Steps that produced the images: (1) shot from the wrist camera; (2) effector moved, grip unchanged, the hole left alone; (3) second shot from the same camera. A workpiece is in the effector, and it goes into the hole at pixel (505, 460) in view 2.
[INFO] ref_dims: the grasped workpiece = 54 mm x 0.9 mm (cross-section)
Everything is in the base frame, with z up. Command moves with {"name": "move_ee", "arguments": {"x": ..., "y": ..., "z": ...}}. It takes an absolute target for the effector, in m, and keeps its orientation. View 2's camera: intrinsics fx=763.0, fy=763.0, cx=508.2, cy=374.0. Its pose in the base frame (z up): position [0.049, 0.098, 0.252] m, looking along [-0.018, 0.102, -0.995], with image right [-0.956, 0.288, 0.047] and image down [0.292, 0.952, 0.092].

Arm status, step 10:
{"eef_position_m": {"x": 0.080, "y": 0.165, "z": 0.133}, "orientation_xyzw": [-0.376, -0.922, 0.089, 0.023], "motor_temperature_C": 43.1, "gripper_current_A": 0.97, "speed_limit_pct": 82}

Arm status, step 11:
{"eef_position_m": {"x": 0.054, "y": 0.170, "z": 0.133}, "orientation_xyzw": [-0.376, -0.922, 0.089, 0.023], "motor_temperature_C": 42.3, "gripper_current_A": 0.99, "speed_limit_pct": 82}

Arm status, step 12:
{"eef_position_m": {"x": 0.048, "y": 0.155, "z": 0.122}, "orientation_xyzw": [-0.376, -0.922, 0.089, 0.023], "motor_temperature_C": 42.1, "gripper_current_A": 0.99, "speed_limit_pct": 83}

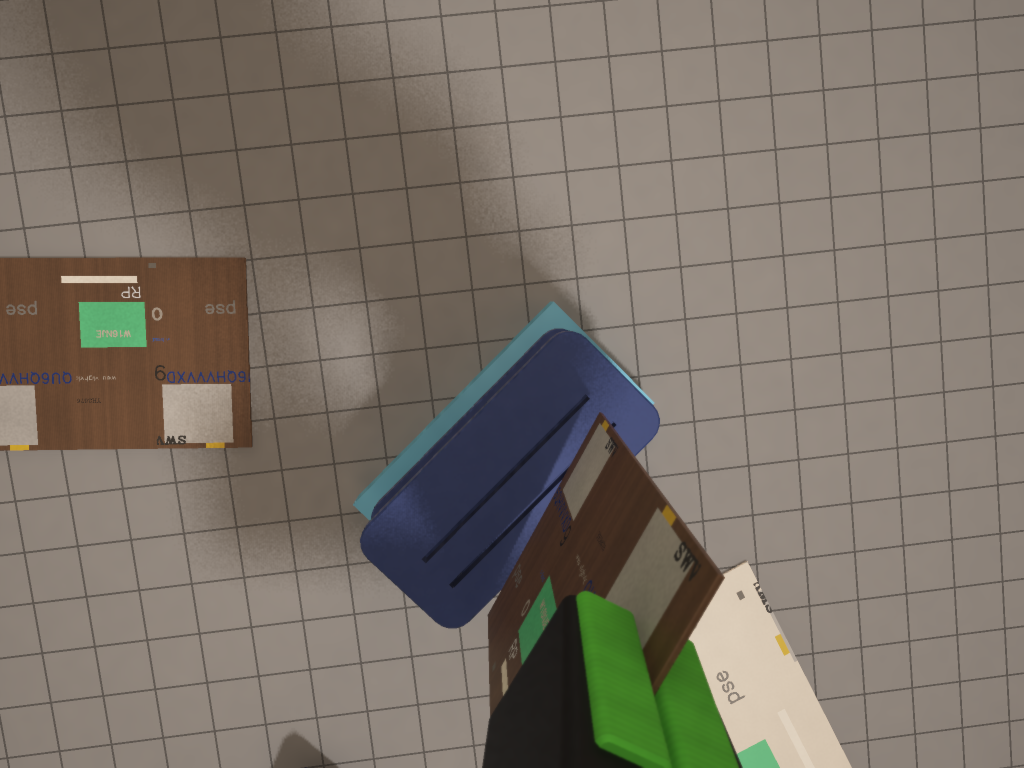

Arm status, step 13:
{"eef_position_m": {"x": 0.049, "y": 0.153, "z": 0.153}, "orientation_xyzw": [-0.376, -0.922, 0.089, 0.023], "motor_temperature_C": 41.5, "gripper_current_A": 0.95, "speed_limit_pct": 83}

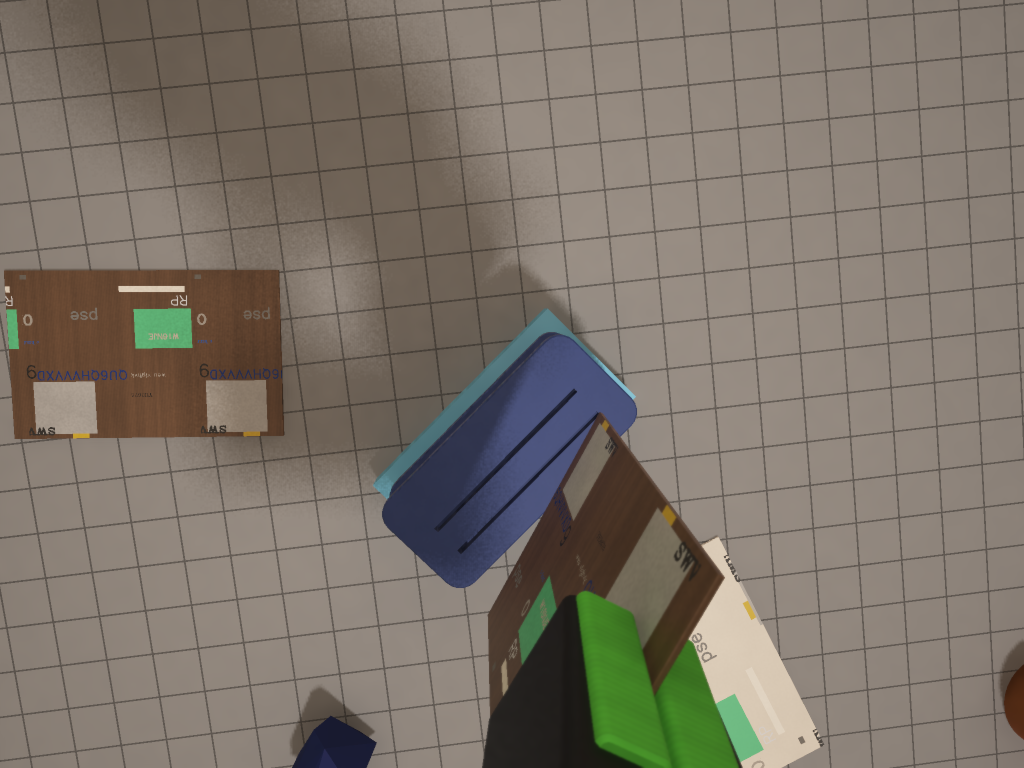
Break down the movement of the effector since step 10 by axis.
{"x": -0.031, "y": -0.012, "z": 0.020}

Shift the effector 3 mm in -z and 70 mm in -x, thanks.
{"name": "move_ee", "arguments": {"x": -0.021, "y": 0.153, "z": 0.150}}
